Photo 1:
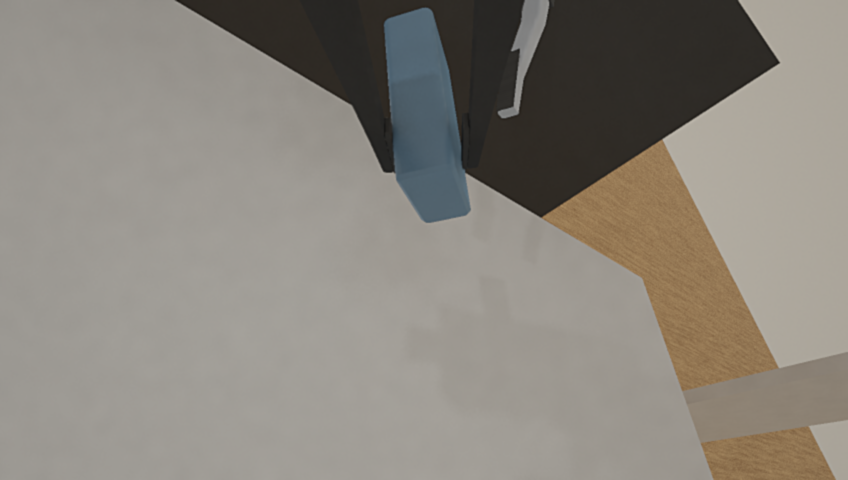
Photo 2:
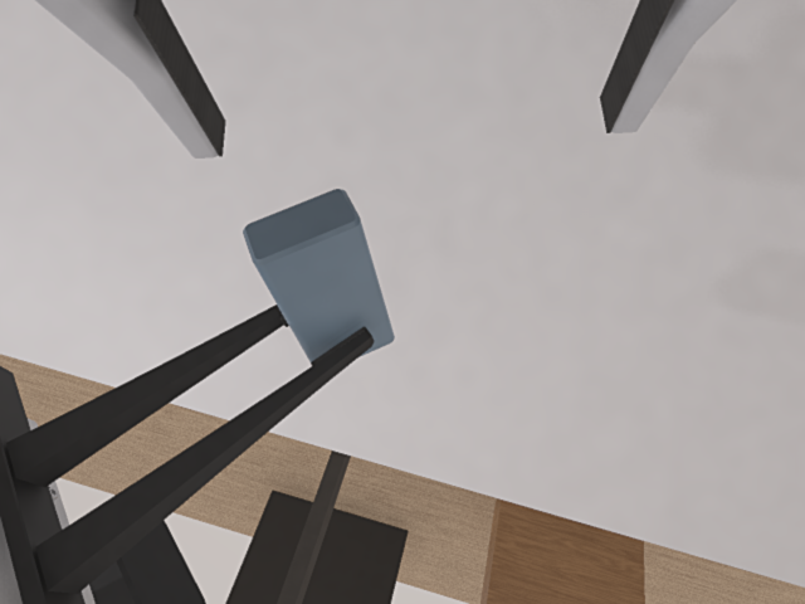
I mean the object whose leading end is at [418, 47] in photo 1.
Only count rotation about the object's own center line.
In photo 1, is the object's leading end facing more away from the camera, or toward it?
Away

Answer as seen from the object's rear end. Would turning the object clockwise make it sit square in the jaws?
Yes

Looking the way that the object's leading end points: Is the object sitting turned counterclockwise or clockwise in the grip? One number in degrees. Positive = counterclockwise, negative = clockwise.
11

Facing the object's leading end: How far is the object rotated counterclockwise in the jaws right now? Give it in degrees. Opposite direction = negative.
-11
